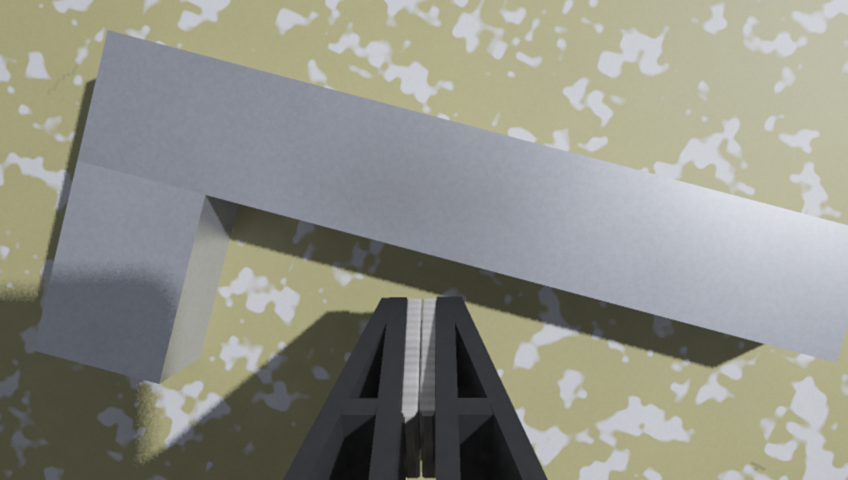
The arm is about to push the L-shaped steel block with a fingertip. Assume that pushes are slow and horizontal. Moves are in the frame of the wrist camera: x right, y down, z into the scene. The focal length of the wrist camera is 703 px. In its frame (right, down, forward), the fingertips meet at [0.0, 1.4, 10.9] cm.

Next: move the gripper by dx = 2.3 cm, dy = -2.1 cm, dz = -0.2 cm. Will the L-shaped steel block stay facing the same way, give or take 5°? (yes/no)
no

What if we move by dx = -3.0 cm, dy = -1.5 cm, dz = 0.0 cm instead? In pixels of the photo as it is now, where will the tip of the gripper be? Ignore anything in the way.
[227, 230]
